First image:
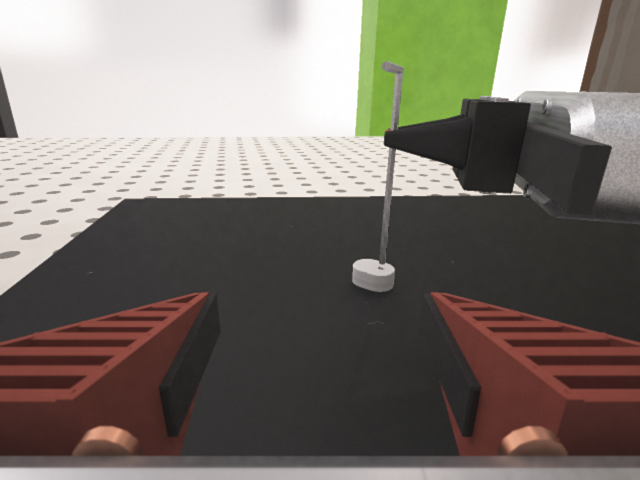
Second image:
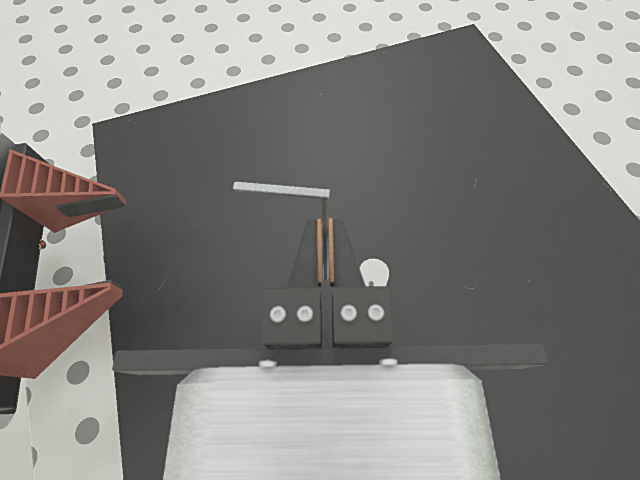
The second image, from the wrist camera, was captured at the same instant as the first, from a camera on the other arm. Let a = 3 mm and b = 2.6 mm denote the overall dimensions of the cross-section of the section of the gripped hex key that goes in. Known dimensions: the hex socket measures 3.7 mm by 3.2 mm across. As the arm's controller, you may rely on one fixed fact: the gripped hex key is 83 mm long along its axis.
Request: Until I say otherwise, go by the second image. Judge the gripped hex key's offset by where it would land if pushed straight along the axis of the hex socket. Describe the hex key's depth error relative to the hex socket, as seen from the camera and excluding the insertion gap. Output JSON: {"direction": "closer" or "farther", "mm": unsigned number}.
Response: {"direction": "closer", "mm": 6}
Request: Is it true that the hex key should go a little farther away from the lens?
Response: Yes
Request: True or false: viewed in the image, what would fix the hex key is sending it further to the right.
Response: True
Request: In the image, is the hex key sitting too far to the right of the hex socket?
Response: No
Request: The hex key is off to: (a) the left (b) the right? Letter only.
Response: a
